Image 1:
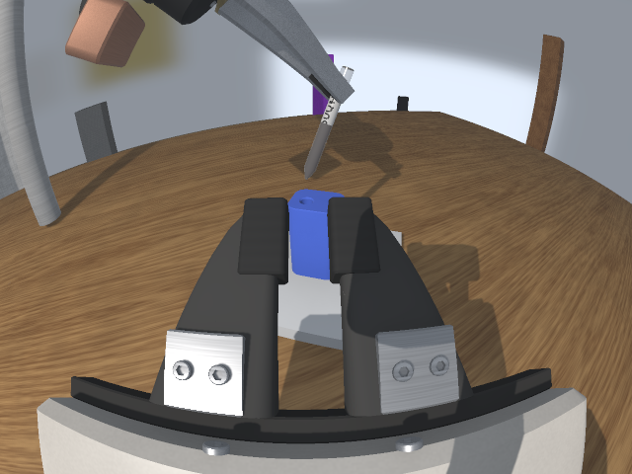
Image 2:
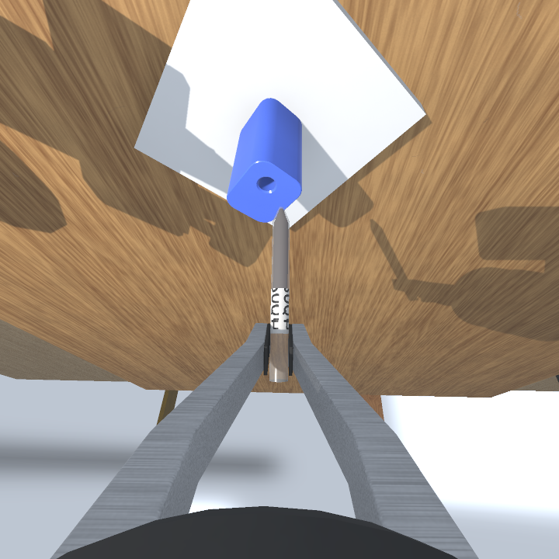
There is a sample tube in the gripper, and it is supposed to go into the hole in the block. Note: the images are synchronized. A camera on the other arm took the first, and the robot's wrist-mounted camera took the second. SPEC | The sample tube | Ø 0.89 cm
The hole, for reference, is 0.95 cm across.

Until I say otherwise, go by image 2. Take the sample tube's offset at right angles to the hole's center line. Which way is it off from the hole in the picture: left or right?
Right
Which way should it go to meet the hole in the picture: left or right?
Left
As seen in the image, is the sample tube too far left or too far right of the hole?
Too far right
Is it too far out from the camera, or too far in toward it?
Too far out from the camera, 2 mm.
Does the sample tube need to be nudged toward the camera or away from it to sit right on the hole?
Toward it
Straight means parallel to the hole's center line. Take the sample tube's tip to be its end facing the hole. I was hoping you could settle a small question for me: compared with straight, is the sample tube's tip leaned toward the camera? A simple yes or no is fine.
Yes
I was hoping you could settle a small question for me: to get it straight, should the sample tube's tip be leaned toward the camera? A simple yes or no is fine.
No
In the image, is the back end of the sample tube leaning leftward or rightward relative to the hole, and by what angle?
Rightward, 3°
